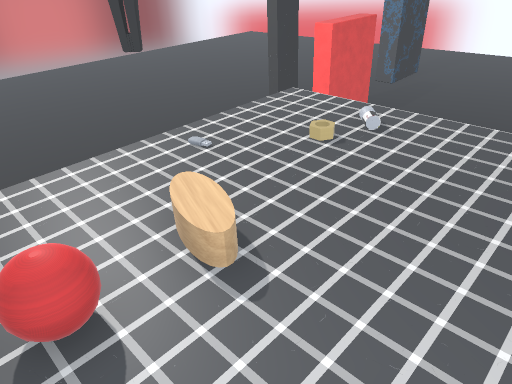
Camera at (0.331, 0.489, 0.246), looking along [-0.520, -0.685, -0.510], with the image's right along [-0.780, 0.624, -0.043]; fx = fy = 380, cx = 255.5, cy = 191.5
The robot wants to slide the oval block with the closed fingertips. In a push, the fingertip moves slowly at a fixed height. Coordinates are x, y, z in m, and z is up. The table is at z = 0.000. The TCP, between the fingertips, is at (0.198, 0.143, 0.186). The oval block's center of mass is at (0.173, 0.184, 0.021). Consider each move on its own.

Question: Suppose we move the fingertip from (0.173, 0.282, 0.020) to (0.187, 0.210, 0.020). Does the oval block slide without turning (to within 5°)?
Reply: No

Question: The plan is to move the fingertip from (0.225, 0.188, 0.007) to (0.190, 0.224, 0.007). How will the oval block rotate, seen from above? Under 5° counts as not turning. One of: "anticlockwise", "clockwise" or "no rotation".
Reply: anticlockwise

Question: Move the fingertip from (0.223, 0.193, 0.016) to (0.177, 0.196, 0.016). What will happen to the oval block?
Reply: It slides, and turns counterclockwise by about 25° (seen from above).

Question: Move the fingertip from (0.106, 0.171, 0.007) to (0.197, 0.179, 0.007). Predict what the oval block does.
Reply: It slides, and turns counterclockwise by about 40° (seen from above).

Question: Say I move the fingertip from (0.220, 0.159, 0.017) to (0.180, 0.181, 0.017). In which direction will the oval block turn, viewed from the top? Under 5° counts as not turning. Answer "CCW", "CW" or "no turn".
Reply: no turn
